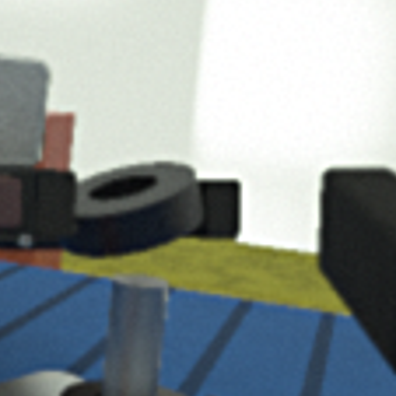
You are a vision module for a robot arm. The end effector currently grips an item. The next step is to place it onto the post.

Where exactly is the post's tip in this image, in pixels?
(140, 280)

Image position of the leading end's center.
(132, 228)

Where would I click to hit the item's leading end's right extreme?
(204, 214)

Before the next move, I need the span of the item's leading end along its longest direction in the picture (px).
146

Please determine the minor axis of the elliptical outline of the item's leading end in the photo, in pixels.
49

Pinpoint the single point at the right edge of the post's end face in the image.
(169, 283)

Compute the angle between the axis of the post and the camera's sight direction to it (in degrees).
78

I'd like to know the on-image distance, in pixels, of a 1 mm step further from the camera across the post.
0.8

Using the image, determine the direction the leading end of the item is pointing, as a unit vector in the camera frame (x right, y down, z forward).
[0.23, 0.94, 0.27]

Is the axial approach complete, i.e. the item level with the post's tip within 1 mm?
no

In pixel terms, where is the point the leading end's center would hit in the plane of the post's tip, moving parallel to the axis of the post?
(126, 287)

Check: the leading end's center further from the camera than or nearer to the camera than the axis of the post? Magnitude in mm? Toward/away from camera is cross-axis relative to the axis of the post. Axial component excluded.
Unclear from this view: probably between 24.0 mm nearer and 6.0 mm nearer. I'd look again from closer, or from another side.

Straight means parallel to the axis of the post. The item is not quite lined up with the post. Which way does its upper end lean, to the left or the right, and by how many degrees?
To the left, 18°

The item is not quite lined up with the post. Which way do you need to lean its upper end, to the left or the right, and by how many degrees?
To the right, 18°

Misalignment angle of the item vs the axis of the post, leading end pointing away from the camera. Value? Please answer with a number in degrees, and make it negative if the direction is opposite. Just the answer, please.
12
